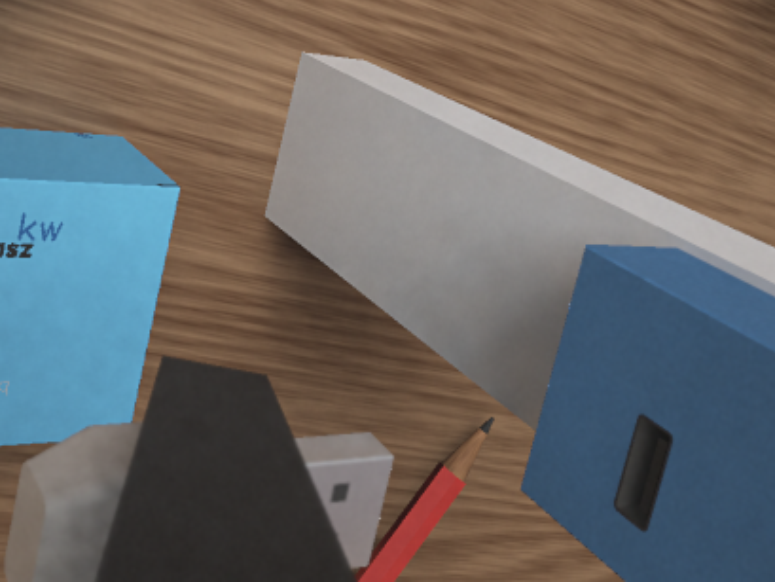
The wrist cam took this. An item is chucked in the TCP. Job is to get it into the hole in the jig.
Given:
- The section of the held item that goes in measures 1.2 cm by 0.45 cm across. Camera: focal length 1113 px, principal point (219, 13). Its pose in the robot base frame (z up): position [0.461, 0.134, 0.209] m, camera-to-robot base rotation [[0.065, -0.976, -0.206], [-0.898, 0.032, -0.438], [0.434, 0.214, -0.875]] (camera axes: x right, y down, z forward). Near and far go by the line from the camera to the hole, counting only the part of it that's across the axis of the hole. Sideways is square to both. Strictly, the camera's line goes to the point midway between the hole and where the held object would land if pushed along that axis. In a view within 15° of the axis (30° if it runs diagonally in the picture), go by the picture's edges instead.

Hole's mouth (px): (642, 472)
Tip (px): (369, 498)
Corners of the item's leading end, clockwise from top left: (370, 430), (395, 455), (369, 567), (345, 538)
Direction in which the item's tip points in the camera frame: [0.88, 0.11, 0.46]
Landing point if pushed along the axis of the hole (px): (678, 469)
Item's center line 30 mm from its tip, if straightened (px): (89, 524)
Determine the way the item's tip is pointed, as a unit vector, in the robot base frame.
[-0.14, -0.99, 0.00]
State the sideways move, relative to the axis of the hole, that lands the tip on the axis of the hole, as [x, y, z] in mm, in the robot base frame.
[-3.1, 0.5, -4.4]
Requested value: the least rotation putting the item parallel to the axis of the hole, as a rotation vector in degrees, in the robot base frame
[0, 0, -1]
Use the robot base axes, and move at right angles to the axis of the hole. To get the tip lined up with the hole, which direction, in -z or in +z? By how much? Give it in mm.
-z, 4.4 mm
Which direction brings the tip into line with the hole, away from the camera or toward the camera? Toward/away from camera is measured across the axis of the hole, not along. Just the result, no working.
Away
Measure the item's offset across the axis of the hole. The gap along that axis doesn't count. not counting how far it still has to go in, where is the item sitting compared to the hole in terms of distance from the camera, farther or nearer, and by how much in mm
nearer, 5.4 mm
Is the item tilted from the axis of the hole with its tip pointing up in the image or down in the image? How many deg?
Up, 1°
